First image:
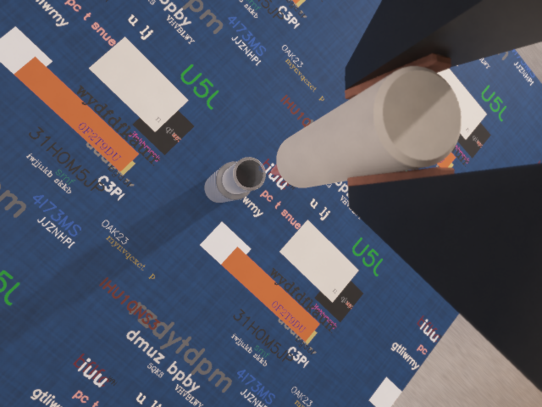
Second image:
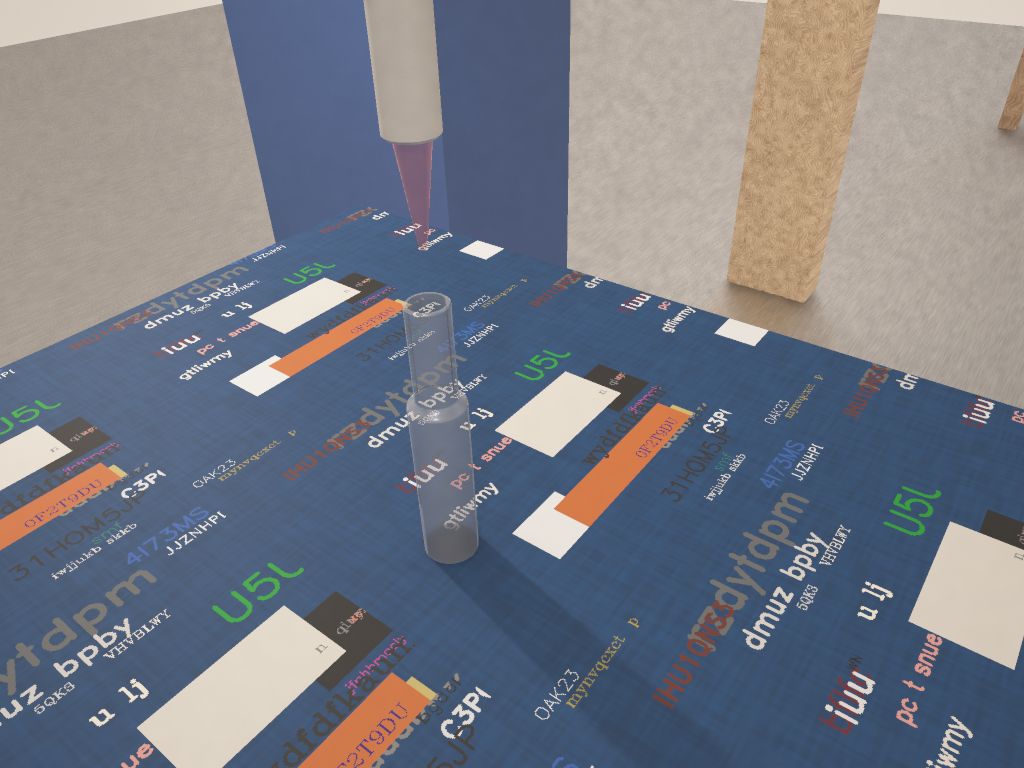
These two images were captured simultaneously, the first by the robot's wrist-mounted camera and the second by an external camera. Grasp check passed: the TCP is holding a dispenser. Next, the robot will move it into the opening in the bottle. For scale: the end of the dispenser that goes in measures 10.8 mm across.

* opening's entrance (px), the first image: [249, 173]
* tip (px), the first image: [273, 171]
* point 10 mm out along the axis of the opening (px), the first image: [255, 171]
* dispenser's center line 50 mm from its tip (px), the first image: [325, 152]
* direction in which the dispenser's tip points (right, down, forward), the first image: [-0.25, 0.02, 0.97]
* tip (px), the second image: [423, 249]
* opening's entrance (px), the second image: [426, 303]
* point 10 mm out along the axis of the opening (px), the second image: [423, 271]
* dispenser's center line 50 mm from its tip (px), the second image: [404, 60]
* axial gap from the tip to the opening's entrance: 0.0136 m
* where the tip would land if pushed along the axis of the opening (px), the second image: [427, 292]
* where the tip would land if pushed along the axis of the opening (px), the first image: [264, 175]

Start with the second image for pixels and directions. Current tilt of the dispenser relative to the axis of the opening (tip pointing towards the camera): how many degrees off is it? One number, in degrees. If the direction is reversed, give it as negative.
0

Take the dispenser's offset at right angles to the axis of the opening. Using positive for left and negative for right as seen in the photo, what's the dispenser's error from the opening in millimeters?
-0.6 mm

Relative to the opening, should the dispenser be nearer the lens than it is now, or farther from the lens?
Nearer

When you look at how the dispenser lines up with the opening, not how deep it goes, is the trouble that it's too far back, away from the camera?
Yes

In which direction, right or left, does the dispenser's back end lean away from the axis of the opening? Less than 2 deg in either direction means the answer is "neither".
neither
